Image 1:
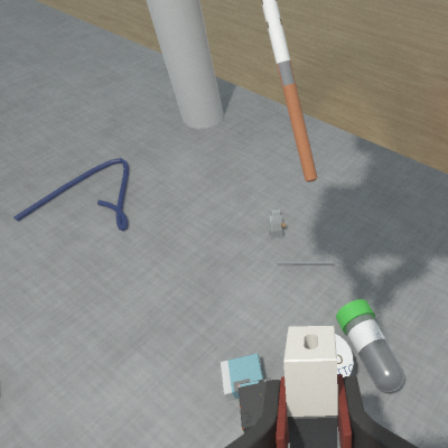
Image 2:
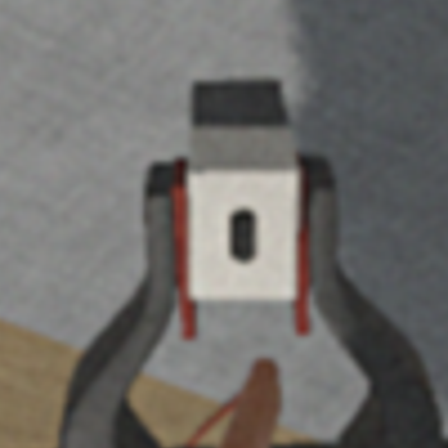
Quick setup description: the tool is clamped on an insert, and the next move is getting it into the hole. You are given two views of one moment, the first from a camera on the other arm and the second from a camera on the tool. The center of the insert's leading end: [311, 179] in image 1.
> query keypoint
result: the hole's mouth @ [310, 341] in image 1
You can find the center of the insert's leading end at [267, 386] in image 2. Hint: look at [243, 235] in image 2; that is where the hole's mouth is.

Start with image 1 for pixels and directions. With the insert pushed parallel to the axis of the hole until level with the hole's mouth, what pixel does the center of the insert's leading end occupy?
[315, 339]
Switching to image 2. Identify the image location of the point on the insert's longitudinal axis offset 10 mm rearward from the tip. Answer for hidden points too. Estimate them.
[252, 426]
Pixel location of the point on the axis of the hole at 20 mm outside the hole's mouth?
[246, 288]
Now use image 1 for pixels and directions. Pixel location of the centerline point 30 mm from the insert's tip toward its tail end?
[282, 57]
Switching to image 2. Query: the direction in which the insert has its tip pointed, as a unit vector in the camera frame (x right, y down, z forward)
[0.22, -0.29, 0.93]
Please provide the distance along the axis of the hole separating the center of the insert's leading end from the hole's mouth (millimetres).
51.2 mm
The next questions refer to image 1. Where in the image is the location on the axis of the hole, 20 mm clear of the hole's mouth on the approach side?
[309, 285]
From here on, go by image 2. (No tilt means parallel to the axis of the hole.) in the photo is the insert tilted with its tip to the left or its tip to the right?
right
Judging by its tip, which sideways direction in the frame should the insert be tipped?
Left
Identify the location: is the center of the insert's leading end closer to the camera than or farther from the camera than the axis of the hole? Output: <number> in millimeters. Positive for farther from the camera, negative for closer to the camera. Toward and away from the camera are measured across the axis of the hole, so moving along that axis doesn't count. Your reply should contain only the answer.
-0.8
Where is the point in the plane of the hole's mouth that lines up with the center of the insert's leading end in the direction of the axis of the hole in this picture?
[253, 229]
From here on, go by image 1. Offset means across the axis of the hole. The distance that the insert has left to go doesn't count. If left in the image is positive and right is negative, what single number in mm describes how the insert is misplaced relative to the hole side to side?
-1.6 mm
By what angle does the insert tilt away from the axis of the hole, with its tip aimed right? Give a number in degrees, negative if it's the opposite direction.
12
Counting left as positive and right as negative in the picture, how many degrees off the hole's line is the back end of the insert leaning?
12°
